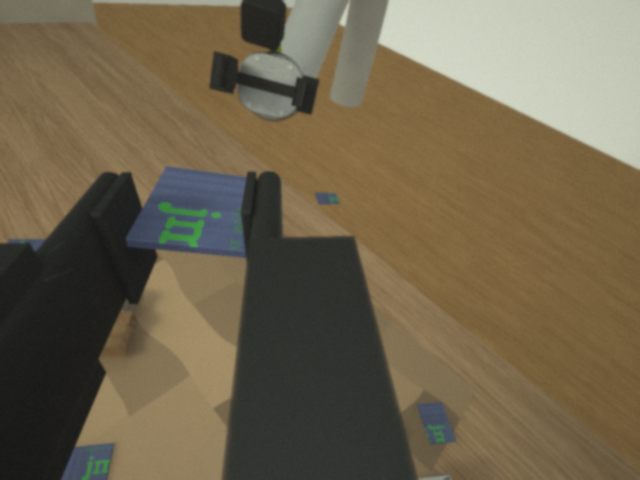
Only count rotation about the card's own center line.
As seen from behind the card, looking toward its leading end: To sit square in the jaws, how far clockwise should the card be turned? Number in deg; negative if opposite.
-9
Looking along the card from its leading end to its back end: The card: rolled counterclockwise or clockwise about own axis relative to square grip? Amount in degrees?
9 degrees counterclockwise
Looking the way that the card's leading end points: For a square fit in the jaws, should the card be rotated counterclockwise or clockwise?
Counterclockwise
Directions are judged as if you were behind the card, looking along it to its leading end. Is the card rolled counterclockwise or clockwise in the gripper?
Clockwise
